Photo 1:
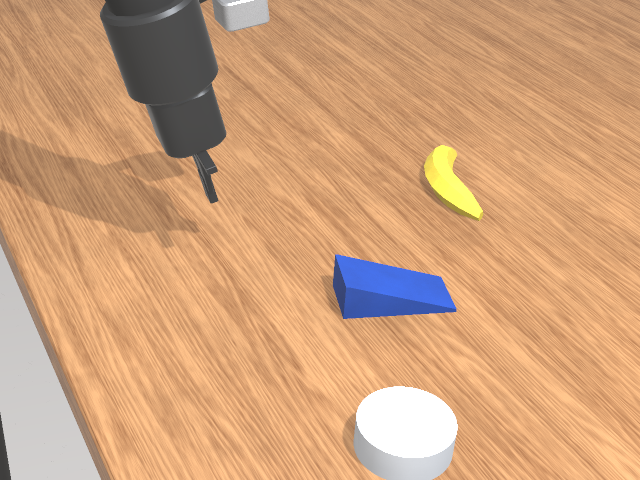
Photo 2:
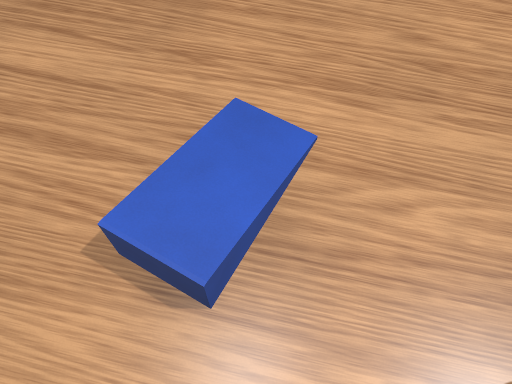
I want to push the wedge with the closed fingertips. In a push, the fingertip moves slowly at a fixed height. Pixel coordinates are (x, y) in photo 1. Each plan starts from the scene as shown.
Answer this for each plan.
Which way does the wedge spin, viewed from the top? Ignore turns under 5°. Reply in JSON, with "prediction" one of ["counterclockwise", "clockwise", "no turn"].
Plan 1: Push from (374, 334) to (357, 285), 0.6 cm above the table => {"prediction": "clockwise"}
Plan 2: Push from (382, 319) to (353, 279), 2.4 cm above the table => {"prediction": "clockwise"}
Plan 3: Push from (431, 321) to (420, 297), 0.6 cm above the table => {"prediction": "counterclockwise"}
